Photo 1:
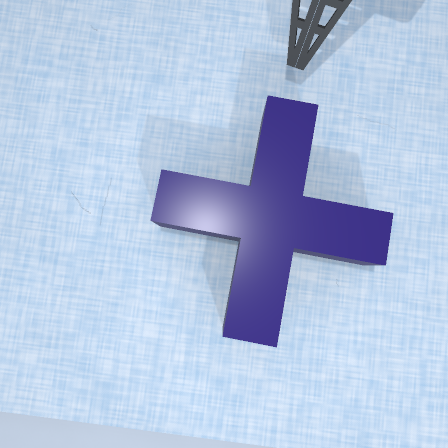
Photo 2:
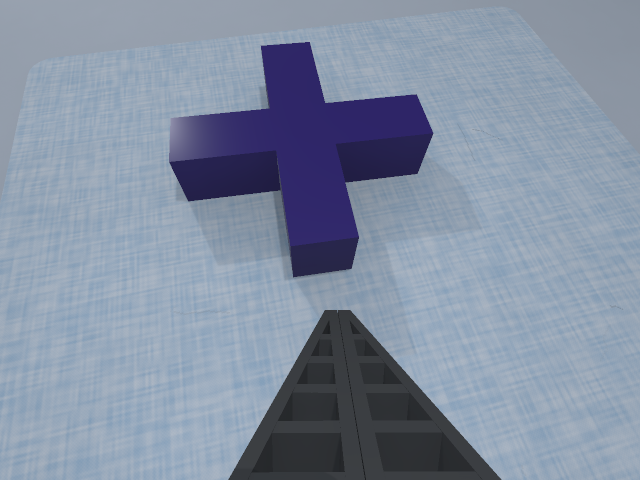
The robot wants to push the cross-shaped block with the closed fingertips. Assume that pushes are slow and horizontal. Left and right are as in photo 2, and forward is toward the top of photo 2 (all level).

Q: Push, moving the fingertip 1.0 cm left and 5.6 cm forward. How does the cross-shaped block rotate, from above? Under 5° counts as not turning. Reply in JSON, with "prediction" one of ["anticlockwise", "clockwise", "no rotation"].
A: {"prediction": "no rotation"}
